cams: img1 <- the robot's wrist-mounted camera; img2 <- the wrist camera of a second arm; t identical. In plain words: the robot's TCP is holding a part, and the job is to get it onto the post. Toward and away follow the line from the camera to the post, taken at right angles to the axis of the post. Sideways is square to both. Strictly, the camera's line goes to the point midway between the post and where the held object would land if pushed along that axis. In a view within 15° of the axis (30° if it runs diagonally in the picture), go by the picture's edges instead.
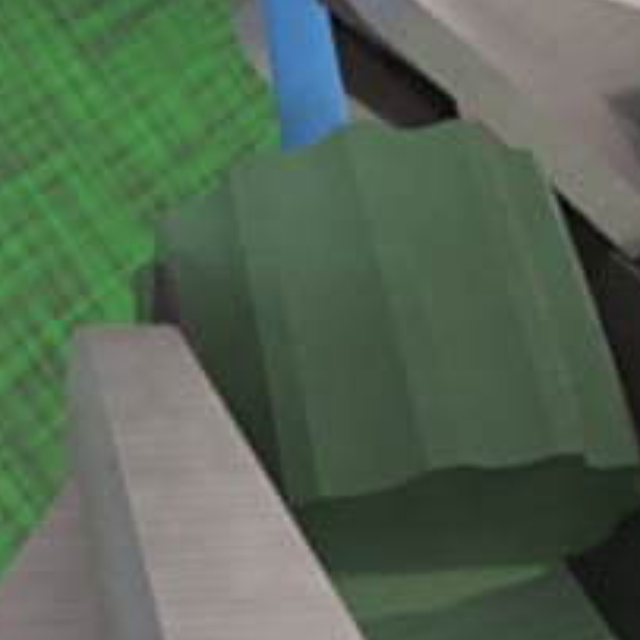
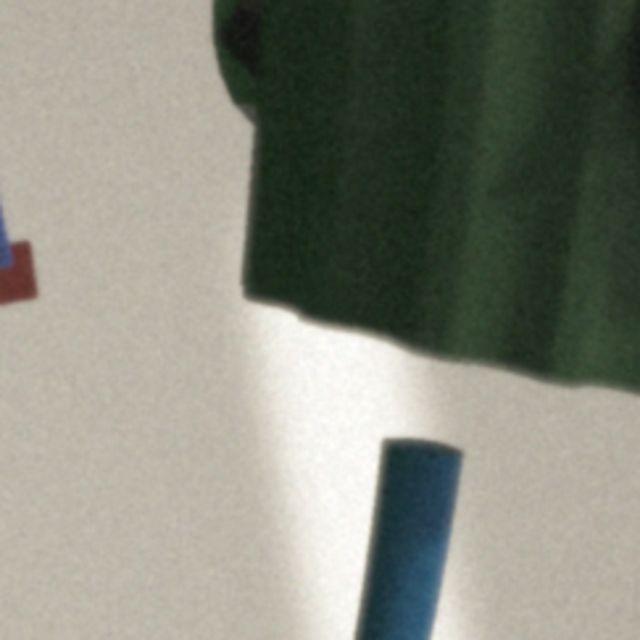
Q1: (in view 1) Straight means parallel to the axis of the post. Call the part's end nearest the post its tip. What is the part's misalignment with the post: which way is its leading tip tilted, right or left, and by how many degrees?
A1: Left, 5 degrees

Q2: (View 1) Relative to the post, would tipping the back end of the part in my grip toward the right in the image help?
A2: No

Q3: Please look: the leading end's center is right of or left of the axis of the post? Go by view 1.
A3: Right

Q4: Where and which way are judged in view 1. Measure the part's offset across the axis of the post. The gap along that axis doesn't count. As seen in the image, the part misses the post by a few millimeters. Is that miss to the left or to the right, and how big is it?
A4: To the right, 1 mm

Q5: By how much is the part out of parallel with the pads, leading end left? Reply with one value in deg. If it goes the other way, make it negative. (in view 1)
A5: 1

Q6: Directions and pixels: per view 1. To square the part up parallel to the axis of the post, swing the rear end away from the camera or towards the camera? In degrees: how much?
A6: 4 deg towards

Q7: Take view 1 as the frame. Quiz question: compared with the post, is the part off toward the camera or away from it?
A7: Toward it

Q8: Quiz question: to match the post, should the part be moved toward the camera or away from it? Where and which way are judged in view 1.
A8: Away from it
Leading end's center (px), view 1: x=347, y=258
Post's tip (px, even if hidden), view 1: x=323, y=195
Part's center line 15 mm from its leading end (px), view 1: x=393, y=461
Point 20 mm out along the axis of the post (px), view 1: x=353, y=437
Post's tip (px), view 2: x=421, y=446
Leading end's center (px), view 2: x=461, y=324
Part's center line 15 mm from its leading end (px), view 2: x=492, y=98
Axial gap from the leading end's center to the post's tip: 8 mm
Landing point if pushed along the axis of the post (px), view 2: x=448, y=443
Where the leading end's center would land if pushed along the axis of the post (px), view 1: x=333, y=168

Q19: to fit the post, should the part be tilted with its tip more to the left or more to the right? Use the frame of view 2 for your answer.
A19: right

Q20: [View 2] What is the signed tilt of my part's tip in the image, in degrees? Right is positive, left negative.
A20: -4°
